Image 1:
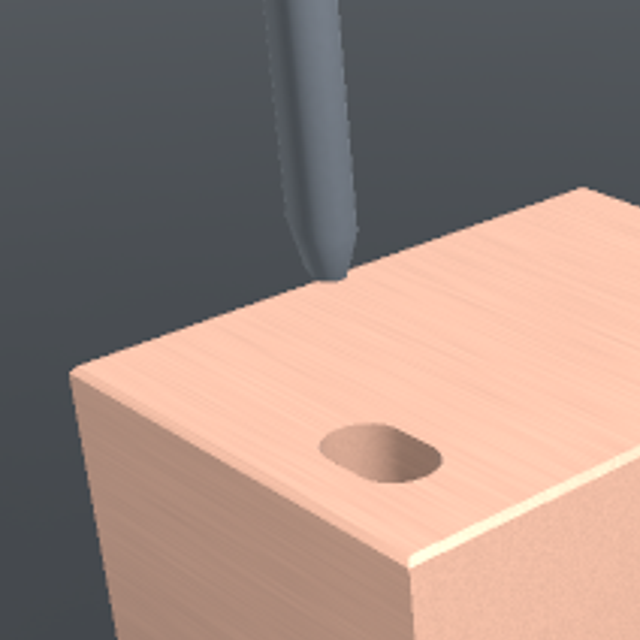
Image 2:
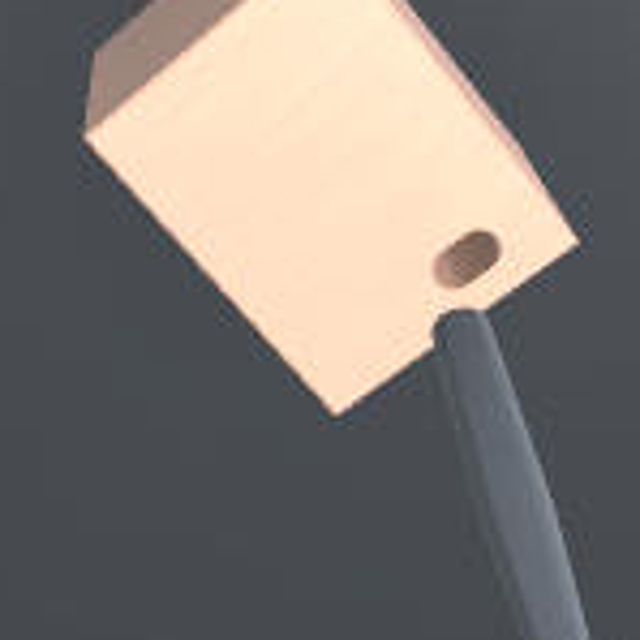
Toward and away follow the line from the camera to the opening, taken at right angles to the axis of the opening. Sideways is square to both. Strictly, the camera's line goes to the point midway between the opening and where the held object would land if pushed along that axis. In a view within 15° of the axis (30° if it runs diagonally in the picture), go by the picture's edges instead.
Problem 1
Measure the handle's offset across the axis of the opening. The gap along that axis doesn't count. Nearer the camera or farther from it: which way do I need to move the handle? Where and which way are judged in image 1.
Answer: Nearer the camera.

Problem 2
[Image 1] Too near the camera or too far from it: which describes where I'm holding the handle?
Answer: Too far from it.

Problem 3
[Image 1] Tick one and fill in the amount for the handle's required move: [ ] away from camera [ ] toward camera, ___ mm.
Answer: Toward camera, 4.0 mm

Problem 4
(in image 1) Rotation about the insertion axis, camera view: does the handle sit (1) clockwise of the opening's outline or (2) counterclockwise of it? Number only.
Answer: 1

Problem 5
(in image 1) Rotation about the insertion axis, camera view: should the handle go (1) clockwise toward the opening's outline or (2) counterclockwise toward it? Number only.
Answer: 2

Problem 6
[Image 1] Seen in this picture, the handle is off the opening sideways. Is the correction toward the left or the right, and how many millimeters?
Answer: Toward the right, 3.1 mm

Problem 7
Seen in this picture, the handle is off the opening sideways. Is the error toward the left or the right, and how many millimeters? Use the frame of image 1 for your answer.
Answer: Toward the left, 3.1 mm
